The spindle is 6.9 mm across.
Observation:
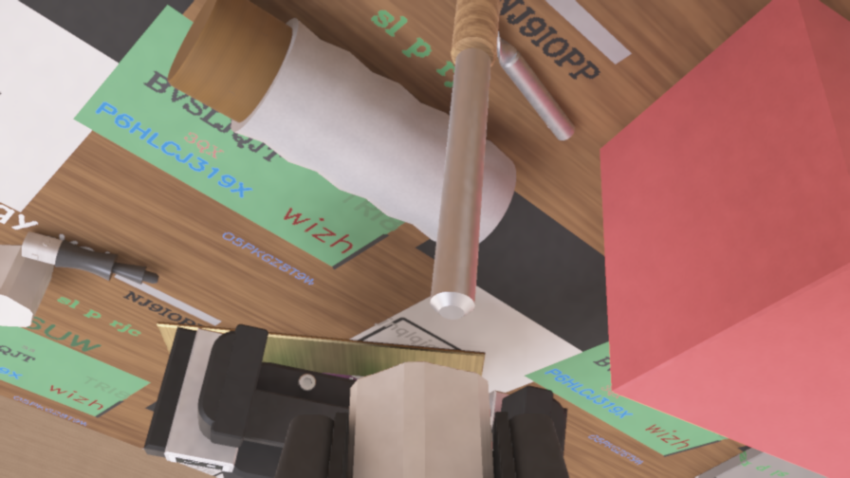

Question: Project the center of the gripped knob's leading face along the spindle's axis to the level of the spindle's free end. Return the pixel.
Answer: (427, 339)
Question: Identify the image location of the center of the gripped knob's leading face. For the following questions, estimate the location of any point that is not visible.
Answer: (421, 395)
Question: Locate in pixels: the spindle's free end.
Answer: (451, 312)
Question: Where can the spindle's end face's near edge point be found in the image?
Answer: (452, 305)
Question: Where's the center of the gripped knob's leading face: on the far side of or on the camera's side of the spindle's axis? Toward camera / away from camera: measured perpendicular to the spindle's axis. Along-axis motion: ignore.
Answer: Far side
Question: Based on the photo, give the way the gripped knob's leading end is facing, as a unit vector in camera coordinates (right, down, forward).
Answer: [0.00, -0.80, 0.60]
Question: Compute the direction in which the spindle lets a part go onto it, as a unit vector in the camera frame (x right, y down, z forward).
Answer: [0.09, -0.79, 0.61]
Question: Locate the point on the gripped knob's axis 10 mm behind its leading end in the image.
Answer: (422, 457)
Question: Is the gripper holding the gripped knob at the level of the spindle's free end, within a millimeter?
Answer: No
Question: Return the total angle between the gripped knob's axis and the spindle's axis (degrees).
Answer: 6
